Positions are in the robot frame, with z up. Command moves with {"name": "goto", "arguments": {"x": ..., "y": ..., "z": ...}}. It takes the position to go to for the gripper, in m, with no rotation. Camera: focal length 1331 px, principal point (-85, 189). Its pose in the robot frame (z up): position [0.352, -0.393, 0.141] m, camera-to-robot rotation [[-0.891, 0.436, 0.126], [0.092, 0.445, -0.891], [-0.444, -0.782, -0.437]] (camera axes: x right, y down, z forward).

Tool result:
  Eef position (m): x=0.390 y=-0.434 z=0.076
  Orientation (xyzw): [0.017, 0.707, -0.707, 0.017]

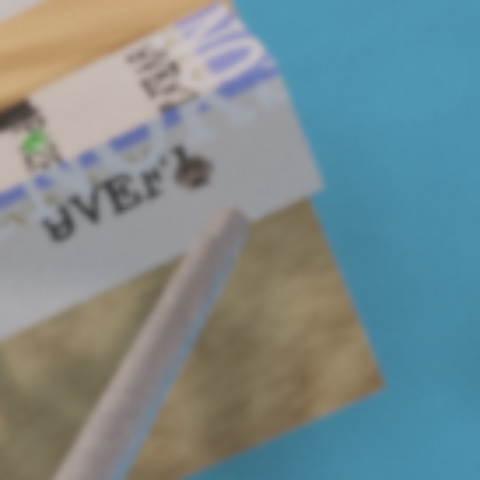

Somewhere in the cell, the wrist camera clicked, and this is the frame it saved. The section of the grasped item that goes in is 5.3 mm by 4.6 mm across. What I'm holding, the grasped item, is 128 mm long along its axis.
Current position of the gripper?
x=0.390 y=-0.434 z=0.076

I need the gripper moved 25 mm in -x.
{"name": "goto", "arguments": {"x": 0.365, "y": -0.434, "z": 0.076}}
